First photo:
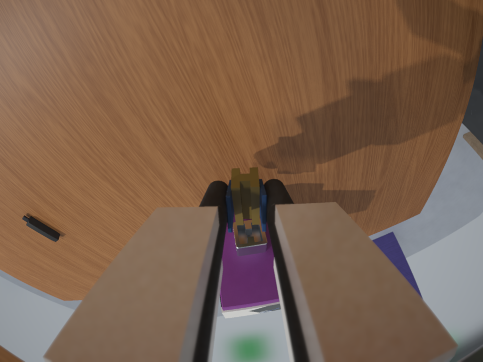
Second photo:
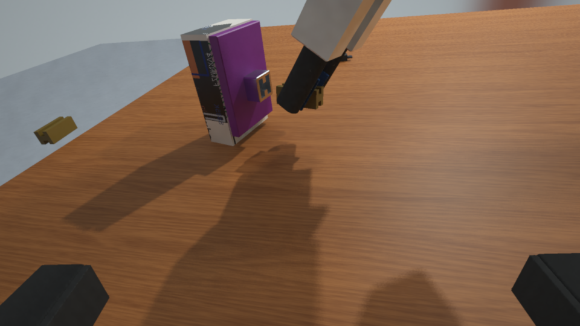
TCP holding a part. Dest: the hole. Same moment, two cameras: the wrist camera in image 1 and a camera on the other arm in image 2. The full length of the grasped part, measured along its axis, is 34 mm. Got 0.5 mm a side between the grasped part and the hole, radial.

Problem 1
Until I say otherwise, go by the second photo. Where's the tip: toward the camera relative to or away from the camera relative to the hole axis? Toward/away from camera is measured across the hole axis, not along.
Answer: Away
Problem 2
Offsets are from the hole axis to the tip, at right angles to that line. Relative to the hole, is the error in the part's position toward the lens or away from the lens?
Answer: Away from the lens
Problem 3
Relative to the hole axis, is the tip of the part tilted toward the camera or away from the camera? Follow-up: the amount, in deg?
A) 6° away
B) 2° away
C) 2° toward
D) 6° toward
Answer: C
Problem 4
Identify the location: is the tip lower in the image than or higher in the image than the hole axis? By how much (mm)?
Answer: Lower, 4.0 mm
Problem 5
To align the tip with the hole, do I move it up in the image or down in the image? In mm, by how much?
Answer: Up, 4.0 mm
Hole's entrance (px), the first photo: (249, 232)
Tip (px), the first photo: (247, 215)
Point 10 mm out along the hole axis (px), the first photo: (249, 224)
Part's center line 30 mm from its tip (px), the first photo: (245, 182)
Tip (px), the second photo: (280, 93)
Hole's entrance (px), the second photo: (265, 86)
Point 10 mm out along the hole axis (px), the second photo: (275, 87)
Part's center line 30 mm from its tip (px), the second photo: (315, 97)
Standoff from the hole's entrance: 13.6 mm
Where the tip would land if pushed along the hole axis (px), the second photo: (266, 91)
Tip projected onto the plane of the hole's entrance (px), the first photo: (247, 226)
